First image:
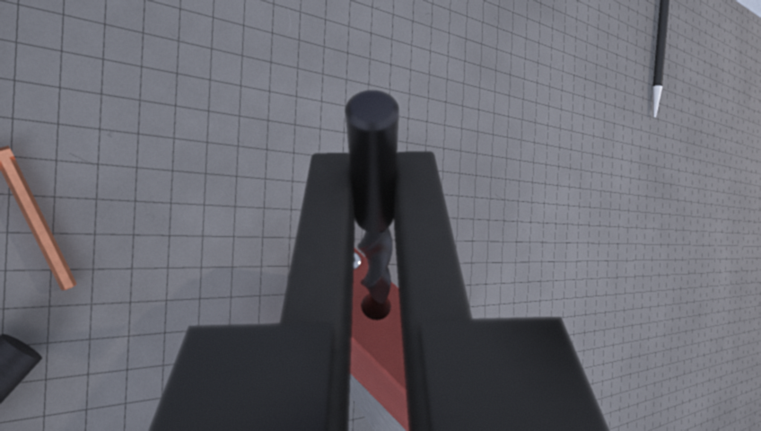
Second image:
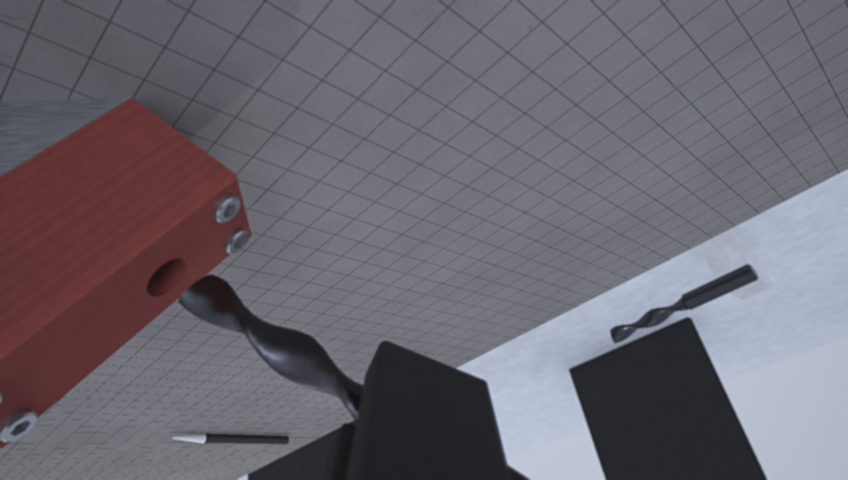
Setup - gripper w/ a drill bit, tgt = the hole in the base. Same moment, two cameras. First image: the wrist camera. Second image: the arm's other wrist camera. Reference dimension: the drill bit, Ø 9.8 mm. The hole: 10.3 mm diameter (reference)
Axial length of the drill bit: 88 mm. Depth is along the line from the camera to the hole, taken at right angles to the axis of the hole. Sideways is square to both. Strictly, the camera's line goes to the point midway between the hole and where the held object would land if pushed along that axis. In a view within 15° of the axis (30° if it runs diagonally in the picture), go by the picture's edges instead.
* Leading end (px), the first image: (375, 291)
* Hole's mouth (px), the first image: (376, 305)
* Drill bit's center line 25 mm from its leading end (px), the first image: (375, 258)
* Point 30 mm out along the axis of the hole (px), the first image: (387, 265)
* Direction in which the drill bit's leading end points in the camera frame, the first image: [-0.01, 0.51, 0.86]
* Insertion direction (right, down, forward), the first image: [-0.13, 0.53, 0.84]
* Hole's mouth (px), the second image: (167, 277)
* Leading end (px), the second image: (196, 288)
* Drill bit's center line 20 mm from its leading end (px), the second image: (265, 335)
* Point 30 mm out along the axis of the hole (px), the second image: (268, 361)
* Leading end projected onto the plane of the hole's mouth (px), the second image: (178, 273)
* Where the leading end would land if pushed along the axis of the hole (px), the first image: (374, 298)

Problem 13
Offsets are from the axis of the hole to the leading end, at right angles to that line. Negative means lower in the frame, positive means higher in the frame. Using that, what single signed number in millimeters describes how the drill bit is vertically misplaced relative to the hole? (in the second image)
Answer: +2.1 mm

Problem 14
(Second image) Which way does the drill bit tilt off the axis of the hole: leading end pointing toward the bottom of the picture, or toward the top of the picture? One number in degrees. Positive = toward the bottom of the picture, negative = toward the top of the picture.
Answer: 5

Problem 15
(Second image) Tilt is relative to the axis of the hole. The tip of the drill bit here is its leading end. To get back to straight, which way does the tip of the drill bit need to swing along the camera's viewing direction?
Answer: Toward the camera

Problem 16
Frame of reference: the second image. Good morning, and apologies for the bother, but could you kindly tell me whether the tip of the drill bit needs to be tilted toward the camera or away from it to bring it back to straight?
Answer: Toward

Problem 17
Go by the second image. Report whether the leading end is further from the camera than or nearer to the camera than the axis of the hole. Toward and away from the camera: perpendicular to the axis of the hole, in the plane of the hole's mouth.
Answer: Further

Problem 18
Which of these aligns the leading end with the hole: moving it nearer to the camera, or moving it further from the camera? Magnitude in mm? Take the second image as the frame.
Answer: 1.9 mm nearer
